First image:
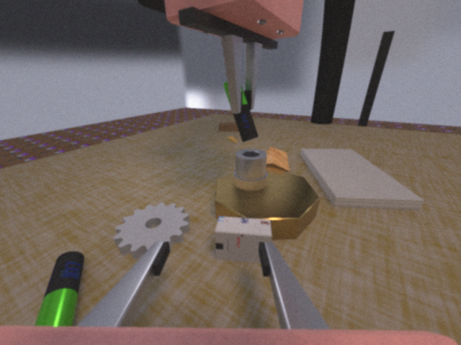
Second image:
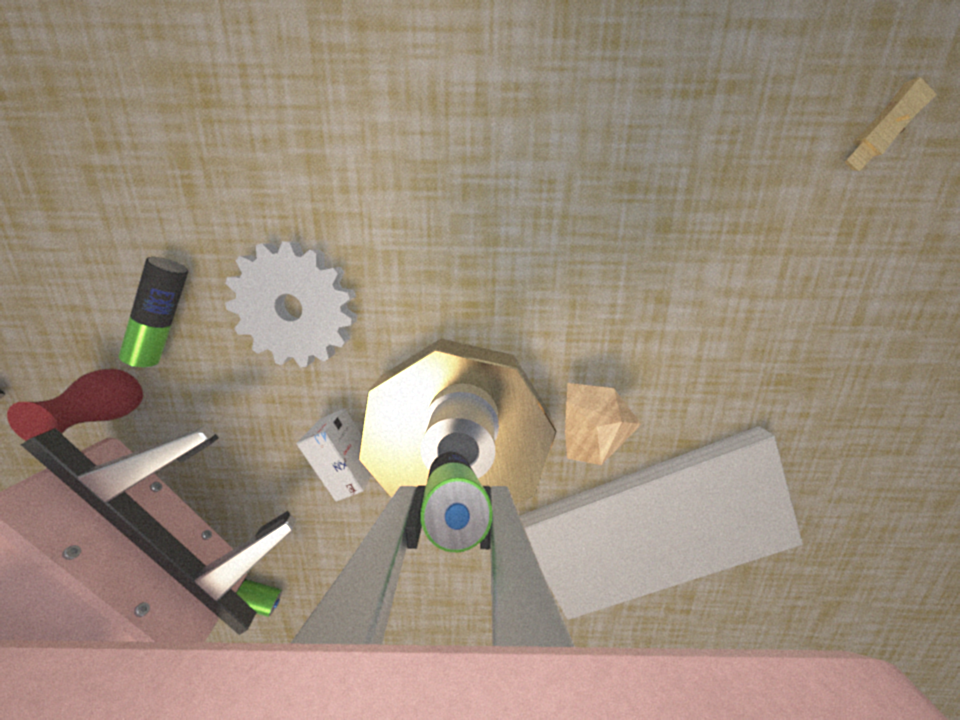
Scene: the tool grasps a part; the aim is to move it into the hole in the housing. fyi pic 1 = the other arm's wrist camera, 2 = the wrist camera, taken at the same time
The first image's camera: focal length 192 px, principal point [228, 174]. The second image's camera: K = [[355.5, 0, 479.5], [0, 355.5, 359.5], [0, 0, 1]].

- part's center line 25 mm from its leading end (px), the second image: [452, 488]
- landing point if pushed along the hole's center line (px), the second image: [453, 451]
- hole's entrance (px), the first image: [251, 153]
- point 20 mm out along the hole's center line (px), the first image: [251, 131]
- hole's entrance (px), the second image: [458, 451]

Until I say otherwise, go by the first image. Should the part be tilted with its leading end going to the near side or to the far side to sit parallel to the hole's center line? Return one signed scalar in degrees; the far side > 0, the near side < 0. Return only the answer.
19

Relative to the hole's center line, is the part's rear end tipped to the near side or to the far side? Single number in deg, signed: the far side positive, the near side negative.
19
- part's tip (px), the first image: [250, 139]
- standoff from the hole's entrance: 13 mm
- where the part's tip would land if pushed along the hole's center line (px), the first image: [250, 154]
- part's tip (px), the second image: [449, 473]
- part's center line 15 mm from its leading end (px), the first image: [244, 122]

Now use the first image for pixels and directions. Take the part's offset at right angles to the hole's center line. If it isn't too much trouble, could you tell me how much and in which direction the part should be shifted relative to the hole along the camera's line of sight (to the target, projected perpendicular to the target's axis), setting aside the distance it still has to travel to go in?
2 mm away from the camera
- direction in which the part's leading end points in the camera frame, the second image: [-0.11, 0.15, 0.98]

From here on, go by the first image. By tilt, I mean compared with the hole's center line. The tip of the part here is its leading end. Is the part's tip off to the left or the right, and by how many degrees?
The right, 20°
